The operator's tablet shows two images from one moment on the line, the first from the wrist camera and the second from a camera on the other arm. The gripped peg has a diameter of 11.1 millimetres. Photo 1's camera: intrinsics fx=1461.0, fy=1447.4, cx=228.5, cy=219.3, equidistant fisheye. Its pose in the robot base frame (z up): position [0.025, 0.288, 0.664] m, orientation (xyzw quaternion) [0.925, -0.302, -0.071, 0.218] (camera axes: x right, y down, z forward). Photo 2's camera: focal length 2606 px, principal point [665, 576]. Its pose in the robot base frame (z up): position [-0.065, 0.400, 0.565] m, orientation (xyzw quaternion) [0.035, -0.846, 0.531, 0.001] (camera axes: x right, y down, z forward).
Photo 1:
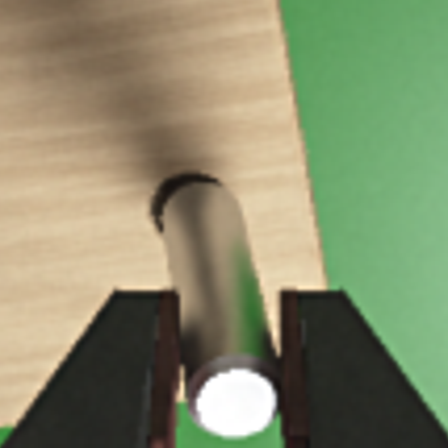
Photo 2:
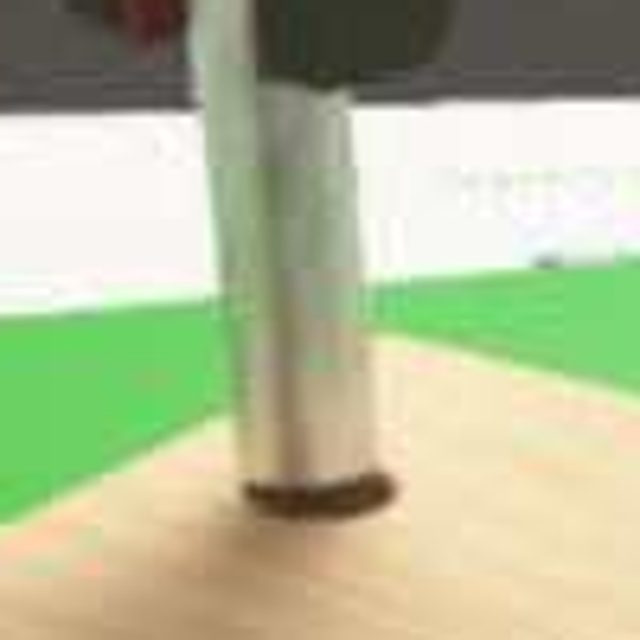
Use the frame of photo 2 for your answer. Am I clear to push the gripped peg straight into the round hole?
Not yet. Tilt the gripped peg's rear end 4° right and 4° closer to the camera, pivoting on its tip. Move the gripped peg 0.9 mm right and 1.0 mm closer to the camera. Then guide it straight in.
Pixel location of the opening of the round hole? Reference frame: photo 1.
[191, 212]
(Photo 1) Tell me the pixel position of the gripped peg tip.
[201, 213]
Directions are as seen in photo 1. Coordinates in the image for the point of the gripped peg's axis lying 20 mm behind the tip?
[214, 282]
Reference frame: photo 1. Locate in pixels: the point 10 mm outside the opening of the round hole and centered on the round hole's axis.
[190, 245]
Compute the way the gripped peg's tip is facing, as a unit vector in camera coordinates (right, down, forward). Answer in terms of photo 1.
[-0.10, -0.44, 0.89]
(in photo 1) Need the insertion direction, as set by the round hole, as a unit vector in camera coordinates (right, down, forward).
[0.00, -0.45, 0.90]
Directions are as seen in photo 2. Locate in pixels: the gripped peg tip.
[310, 477]
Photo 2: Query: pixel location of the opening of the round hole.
[322, 488]
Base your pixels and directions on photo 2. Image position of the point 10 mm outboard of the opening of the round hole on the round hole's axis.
[320, 367]
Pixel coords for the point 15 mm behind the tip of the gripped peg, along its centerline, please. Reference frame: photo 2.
[292, 289]
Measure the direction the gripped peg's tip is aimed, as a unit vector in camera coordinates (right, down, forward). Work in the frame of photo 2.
[0.04, 0.92, 0.38]
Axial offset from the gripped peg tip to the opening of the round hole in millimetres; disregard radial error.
0.6 mm
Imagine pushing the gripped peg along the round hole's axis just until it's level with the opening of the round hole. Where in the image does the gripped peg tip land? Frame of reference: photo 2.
[310, 483]
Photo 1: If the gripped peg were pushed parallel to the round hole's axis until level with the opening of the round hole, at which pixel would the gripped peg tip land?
[201, 212]
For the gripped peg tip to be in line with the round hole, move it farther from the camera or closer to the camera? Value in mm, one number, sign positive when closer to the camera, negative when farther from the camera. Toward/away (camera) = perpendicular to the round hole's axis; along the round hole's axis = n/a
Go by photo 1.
-0.1
